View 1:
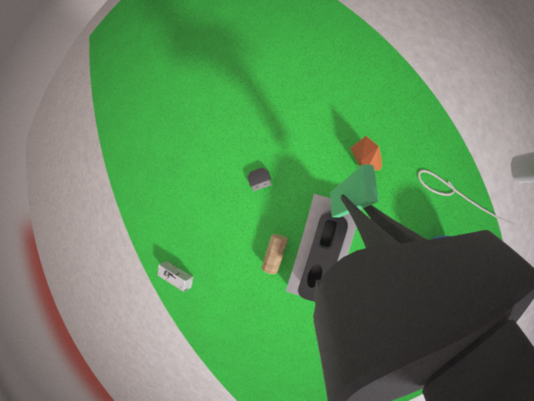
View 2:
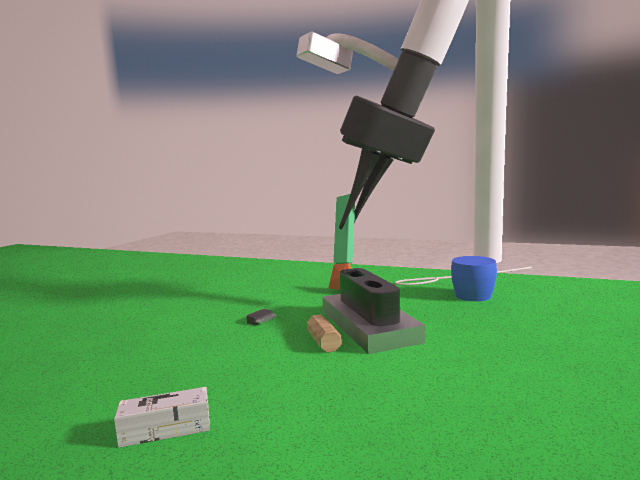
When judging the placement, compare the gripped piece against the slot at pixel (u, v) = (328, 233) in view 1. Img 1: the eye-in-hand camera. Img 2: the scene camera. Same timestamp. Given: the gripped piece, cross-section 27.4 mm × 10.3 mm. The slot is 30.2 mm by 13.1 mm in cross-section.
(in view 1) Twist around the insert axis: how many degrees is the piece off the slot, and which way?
17°, counterclockwise
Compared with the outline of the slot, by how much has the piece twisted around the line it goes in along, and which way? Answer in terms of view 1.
Anticlockwise, 17°.
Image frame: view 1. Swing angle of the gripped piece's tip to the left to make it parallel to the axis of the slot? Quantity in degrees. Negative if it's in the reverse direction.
-15
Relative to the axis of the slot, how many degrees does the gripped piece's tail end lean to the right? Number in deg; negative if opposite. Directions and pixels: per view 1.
15
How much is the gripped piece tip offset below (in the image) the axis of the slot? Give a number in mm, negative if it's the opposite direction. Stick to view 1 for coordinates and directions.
-32.3
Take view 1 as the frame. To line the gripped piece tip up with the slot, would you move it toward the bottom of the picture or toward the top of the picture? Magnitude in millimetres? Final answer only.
32.3 mm down
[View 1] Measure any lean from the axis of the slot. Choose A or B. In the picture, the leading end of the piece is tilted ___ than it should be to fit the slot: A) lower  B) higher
A
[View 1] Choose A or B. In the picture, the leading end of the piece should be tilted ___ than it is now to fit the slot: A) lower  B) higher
B
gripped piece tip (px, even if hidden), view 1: (335, 204)
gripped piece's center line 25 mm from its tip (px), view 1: (343, 199)
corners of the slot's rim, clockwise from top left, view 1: (326, 218), (337, 222), (329, 248), (318, 245)
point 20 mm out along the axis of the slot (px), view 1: (328, 237)
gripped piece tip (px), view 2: (342, 263)
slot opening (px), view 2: (354, 273)
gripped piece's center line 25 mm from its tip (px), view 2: (343, 243)
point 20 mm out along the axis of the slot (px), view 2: (353, 256)
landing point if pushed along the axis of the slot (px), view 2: (342, 267)
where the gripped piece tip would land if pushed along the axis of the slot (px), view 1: (335, 204)
